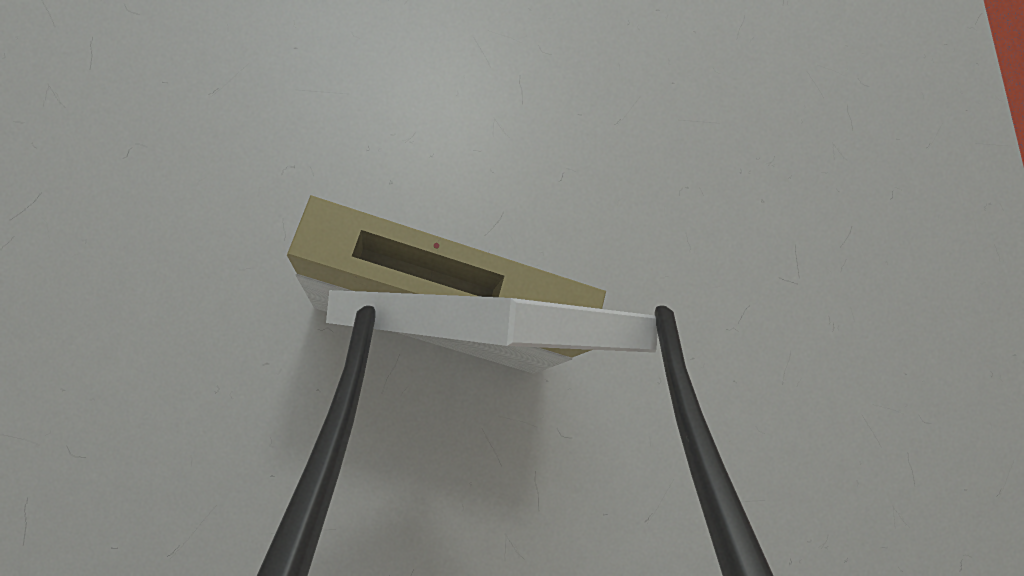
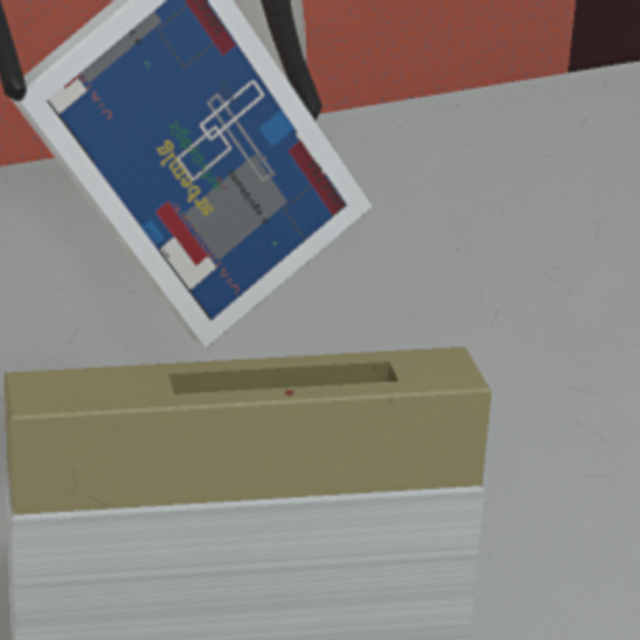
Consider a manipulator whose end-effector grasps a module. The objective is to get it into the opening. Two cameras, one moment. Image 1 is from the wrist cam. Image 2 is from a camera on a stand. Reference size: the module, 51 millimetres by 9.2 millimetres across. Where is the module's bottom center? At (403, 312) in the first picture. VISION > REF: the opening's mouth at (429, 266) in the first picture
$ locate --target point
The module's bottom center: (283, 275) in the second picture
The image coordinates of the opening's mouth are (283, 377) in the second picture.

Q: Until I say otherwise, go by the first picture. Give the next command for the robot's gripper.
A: Tilt the module's top 32.2 degrees left and 10.5 degrees toward the top of the picture, pivoting on its bottom. Roll it 15.6 degrees clockwise, as seen from its top. Shift the module 8.7 mm right and 19.6 mm toward the top of the picture. Then push it straight in.
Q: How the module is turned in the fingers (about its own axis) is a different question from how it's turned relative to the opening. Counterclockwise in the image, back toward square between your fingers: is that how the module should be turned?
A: Yes
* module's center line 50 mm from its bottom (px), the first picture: (515, 322)
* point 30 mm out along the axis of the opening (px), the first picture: (437, 240)
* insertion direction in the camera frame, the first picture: [-0.21, 0.23, 0.95]
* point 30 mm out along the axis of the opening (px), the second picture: (288, 257)
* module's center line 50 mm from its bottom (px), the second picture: (164, 109)
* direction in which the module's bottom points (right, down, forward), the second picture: [0.57, 0.69, 0.44]
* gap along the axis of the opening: 15.9 mm
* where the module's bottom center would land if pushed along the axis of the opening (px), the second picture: (280, 336)
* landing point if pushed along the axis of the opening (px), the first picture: (401, 321)
